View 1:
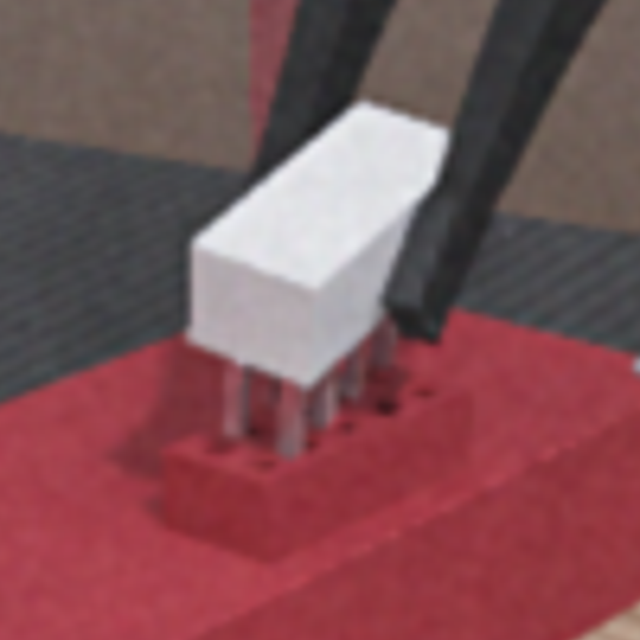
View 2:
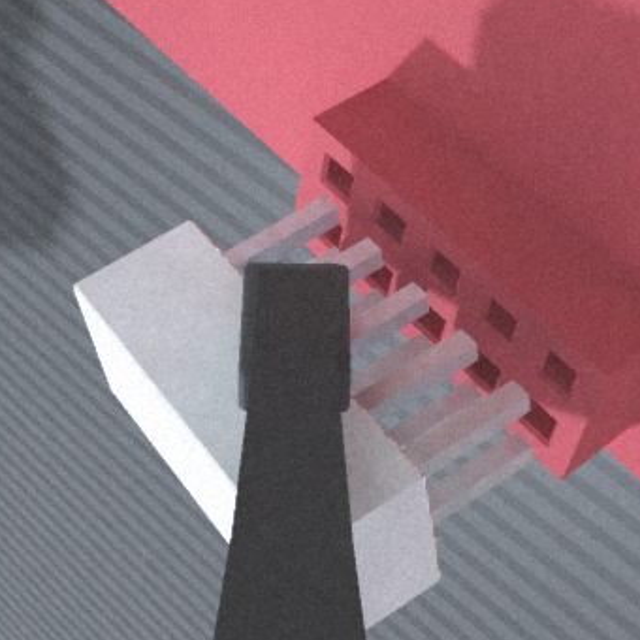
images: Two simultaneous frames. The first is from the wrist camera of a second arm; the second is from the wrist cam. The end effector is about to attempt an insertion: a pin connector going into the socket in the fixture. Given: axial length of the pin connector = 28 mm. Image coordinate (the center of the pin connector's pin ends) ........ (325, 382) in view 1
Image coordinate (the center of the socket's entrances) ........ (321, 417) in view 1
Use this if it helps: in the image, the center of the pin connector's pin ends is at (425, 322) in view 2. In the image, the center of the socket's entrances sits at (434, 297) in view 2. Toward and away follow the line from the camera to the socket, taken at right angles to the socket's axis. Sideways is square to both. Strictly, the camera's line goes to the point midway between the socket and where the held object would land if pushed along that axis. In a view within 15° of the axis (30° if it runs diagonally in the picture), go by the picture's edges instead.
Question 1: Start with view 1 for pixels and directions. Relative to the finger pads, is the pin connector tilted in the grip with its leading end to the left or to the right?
Left

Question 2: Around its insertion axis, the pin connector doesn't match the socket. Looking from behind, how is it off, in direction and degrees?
Counter-clockwise by 10.8°

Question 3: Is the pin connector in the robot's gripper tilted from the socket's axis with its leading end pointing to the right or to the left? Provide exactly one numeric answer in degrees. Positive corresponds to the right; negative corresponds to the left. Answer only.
-4.1

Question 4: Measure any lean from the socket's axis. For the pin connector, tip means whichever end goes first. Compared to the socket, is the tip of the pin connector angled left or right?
Left.

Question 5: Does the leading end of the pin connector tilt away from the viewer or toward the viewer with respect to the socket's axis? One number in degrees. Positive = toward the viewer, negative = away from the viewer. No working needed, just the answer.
-13.6

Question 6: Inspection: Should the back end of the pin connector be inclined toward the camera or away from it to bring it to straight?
The back end should be inclined 13.6° away from the camera.

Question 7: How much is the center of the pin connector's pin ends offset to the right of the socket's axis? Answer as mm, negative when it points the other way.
0.6

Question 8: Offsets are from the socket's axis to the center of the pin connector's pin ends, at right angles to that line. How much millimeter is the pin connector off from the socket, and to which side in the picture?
0.6 mm to the right

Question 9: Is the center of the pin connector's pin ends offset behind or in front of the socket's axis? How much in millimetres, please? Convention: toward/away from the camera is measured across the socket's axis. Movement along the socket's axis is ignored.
Behind, 2.4 mm

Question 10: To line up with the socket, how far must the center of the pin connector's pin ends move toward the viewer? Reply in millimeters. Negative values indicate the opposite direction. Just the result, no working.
2.4
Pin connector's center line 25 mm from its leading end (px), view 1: (337, 211)
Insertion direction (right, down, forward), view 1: [0.02, 0.84, 0.54]
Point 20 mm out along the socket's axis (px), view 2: (291, 391)
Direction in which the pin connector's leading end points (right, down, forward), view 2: [0.82, -0.48, 0.30]
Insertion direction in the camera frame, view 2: [0.73, -0.44, 0.53]
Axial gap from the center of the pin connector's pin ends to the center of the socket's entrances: 4.0 mm
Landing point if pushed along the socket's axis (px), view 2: (452, 304)
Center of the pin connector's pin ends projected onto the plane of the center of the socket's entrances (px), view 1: (325, 410)
